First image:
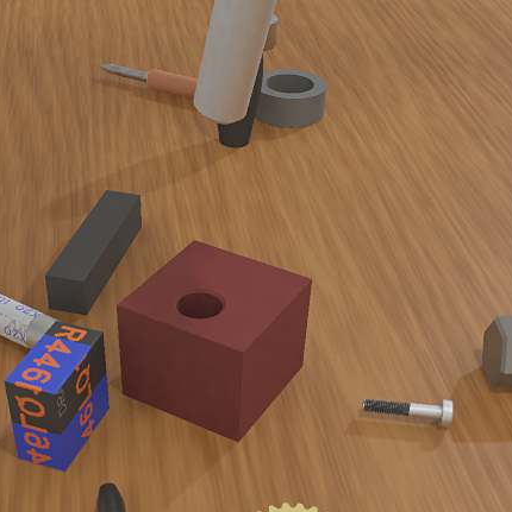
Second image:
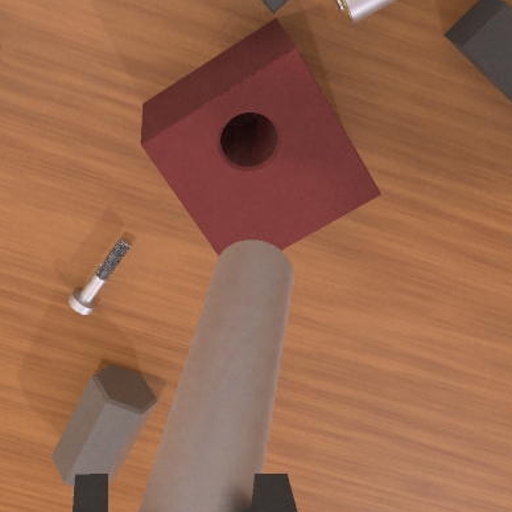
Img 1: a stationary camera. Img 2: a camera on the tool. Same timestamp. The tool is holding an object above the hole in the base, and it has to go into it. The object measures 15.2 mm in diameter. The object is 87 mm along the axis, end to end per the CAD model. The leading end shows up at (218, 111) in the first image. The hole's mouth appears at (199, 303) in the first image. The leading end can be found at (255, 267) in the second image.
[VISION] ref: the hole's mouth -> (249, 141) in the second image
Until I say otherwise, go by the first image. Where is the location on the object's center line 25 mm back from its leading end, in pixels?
(238, 28)
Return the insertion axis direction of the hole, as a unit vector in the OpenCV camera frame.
[-0.03, 0.74, 0.68]
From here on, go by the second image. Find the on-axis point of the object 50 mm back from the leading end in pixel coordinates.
(211, 456)
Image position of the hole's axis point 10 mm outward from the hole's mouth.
(253, 153)
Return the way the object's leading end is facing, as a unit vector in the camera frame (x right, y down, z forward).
[0.24, -0.51, 0.83]
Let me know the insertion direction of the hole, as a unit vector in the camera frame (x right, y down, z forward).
[0.01, -0.44, 0.90]
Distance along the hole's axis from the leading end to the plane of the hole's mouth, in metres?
0.0678 m
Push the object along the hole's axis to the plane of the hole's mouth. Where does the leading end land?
(227, 150)
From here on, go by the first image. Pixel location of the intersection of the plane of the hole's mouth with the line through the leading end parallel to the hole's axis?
(214, 310)
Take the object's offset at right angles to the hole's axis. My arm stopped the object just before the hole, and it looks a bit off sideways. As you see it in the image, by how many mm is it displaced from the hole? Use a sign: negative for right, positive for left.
-4.9 mm
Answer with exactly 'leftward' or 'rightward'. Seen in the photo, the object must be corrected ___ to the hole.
leftward
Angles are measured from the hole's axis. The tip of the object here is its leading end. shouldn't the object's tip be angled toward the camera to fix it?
yes
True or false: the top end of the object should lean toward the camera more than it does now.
False
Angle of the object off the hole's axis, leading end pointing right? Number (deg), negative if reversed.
-11
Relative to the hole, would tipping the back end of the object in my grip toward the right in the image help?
No
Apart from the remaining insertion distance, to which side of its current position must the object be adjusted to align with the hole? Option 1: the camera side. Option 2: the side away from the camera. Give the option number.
2
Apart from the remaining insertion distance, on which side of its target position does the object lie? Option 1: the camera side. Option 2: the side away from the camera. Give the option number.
1
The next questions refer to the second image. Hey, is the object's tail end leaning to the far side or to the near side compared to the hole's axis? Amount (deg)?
Far side, 1°
